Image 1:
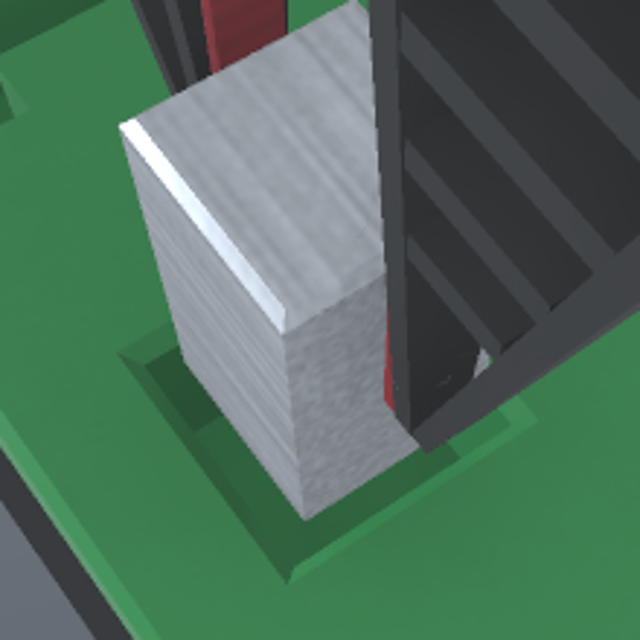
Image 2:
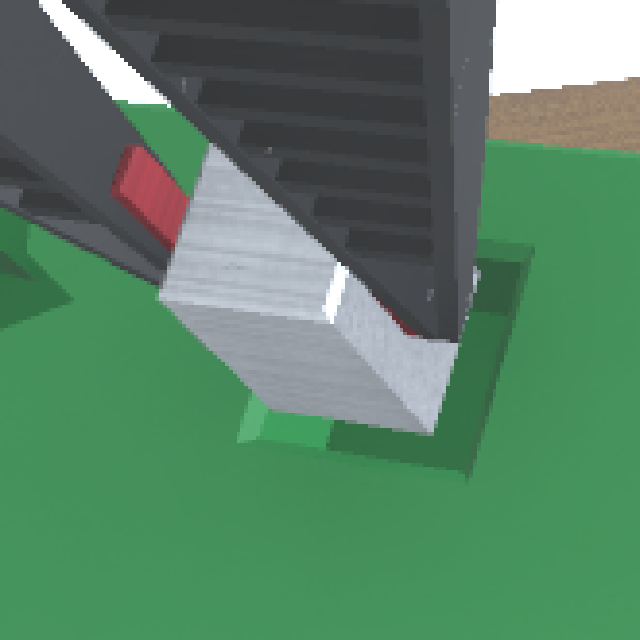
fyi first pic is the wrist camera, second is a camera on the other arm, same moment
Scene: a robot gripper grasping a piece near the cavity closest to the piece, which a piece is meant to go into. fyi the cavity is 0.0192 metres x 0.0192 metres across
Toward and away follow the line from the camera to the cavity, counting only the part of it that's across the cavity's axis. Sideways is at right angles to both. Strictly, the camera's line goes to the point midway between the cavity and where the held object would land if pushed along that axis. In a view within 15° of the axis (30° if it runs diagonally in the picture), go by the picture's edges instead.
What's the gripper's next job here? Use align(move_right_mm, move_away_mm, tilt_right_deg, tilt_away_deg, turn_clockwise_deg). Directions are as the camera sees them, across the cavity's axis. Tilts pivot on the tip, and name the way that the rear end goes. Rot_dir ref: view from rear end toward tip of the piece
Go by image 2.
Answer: align(0.3, -0.4, 0, 0, 0)
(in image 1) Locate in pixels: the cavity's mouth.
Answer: (327, 386)
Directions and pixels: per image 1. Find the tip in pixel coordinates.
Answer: (332, 390)
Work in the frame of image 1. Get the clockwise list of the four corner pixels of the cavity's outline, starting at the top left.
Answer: (140, 356), (359, 228), (514, 416), (292, 561)
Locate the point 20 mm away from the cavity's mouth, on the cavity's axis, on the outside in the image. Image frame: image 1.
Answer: (317, 204)
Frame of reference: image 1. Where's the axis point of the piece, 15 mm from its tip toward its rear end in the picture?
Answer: (325, 263)
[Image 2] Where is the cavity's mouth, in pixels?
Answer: (384, 345)
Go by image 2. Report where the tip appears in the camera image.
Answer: (378, 344)
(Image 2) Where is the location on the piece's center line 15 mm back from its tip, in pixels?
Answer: (314, 271)
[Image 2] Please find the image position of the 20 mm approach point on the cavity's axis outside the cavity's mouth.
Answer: (297, 245)
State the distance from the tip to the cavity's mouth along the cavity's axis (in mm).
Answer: 0 mm
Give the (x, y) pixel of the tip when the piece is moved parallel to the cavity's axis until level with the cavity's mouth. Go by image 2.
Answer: (379, 345)
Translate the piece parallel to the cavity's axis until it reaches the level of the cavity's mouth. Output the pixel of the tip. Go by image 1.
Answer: (332, 391)
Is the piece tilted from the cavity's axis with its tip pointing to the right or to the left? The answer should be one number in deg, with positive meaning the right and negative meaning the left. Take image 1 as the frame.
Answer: 0
